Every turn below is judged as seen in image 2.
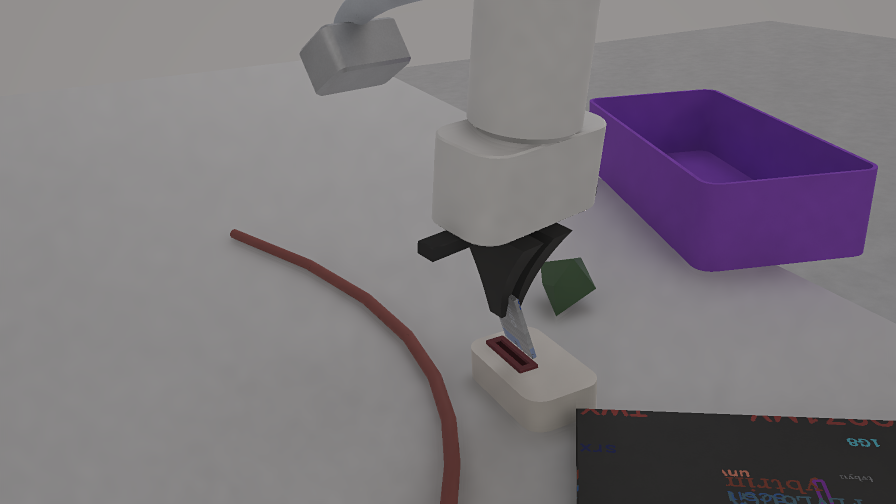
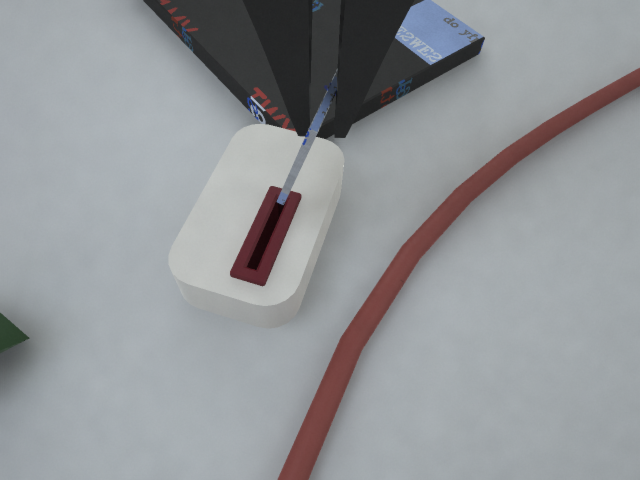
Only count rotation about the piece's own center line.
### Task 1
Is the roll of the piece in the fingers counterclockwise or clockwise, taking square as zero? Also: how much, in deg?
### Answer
Clockwise, 17°
